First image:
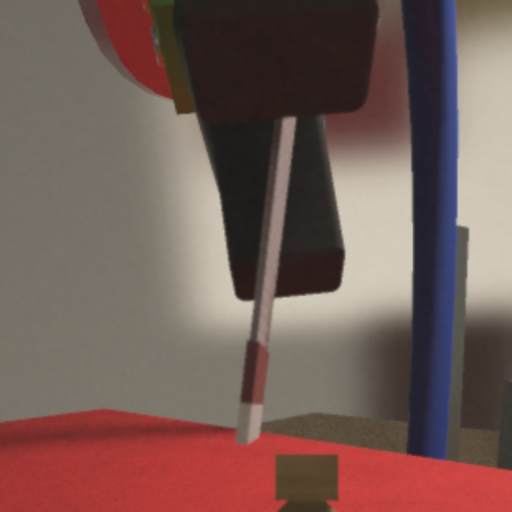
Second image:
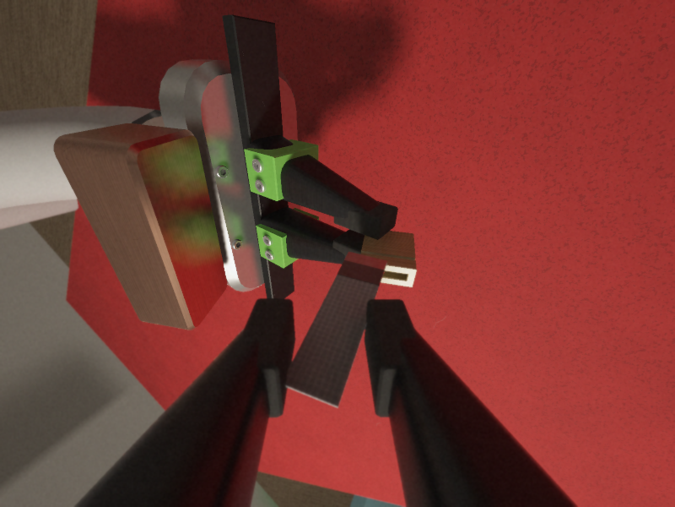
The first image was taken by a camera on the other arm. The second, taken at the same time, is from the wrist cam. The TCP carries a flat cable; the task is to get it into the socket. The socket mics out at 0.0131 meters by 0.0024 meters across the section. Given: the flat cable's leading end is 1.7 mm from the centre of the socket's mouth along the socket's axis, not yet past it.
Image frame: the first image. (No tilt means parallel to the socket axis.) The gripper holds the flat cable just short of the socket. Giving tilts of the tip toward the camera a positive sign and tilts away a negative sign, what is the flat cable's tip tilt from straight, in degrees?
-10°
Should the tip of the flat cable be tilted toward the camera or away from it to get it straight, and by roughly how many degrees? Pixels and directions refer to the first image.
Toward the camera, 10°
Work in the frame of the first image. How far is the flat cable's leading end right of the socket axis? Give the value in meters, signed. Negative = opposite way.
-0.0068
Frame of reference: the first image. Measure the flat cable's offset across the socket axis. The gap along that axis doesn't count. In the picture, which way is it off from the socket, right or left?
left
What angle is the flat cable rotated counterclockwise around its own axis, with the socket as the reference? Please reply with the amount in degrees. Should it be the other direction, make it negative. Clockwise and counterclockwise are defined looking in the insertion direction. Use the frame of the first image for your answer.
0
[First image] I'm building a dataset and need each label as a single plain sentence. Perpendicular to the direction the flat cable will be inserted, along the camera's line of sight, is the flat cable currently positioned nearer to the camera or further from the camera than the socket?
It is positioned nearer to the camera.
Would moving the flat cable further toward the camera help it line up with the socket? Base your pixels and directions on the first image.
No
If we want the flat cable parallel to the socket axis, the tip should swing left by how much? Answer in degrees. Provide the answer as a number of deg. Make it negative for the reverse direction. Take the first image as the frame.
-7
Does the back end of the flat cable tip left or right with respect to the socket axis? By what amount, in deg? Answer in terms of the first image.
7° right
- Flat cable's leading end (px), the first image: (248, 439)
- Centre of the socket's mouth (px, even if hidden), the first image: (306, 458)
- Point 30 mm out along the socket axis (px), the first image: (308, 210)
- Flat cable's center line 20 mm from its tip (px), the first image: (271, 247)
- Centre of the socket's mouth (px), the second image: (385, 274)
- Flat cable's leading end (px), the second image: (367, 257)
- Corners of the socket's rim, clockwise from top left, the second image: (365, 268), (407, 274), (406, 280), (364, 274)
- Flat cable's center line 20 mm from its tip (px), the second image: (345, 309)
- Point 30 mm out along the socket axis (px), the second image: (379, 356)
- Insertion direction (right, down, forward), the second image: [0.20, -0.56, 0.80]
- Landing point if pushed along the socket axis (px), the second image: (368, 254)
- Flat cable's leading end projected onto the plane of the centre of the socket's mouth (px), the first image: (248, 454)
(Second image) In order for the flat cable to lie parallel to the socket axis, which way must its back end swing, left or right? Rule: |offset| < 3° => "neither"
Right
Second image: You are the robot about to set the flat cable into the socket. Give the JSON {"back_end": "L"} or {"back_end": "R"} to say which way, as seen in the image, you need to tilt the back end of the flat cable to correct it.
{"back_end": "R"}
